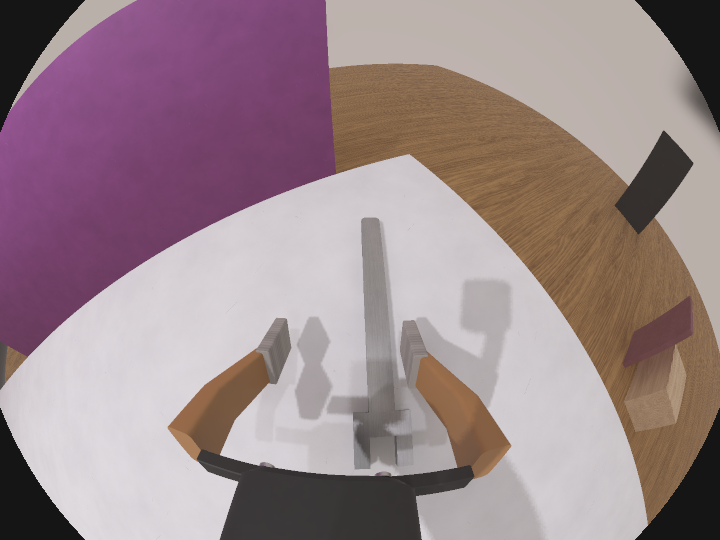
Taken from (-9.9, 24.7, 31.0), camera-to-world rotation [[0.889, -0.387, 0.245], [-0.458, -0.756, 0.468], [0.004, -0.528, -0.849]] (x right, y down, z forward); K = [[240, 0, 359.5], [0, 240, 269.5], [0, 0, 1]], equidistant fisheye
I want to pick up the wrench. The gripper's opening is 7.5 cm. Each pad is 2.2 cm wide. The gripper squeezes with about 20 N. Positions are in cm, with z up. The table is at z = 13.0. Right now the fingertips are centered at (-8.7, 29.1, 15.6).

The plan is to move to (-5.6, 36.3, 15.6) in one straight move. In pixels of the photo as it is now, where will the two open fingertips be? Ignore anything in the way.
(297, 241) and (387, 242)

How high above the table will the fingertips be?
2.6 cm

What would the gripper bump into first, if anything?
Nothing
